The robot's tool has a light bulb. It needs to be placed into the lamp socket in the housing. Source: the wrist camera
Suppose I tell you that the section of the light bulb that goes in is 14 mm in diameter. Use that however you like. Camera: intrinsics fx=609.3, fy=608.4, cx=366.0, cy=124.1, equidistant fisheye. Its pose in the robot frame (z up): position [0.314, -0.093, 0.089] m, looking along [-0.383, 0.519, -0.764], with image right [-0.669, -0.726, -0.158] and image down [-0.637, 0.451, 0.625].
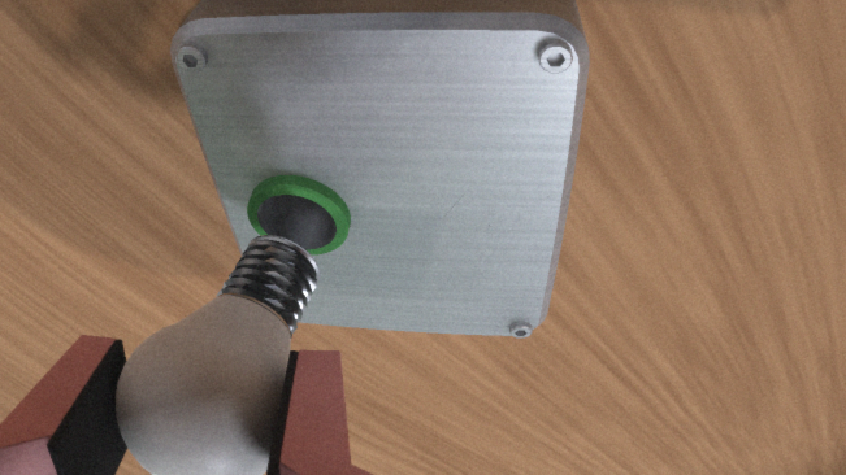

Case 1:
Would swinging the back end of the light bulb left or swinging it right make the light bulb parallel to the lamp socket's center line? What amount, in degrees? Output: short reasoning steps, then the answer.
Leading end at x=284, y=261
30 mm back along its center line: x=204, y=406
If it were straight, that would be at x=235, y=418
The difference has a component of 33.5 px left
At about 6.94 px/mm, that's 33.5 / 6.94 = 4.8 mm
Its back end leans asin(4.8 / 30) = 9° that way, so its leading end points right
=> right, 9 degrees
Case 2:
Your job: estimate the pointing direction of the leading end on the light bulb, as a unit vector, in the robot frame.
[-0.13, -0.09, -0.99]
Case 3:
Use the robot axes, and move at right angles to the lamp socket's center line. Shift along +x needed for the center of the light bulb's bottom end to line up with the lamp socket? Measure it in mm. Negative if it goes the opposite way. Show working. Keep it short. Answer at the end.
Move right ≈ -0.1 mm, along [-0.86, -0.52, 0.00]
Move farther from the camera ≈ -0.2 mm, along [-0.52, 0.86, 0.00]
x: -0.1 × -0.86 + -0.2 × -0.52 = 0.2 mm
=> 0.2
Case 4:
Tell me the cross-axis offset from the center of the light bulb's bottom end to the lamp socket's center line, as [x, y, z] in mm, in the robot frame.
[0.2, -0.1, 0.0]
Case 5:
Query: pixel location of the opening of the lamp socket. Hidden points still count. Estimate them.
x=296, y=223
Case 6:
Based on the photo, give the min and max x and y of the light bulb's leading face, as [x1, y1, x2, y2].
[249, 233, 321, 286]
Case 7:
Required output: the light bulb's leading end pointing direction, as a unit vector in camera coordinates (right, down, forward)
[0.31, -0.58, 0.76]
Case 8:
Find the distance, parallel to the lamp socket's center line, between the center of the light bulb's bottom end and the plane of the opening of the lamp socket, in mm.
8.7 mm
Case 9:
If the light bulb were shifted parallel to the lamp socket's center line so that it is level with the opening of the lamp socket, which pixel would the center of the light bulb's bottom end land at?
x=296, y=224
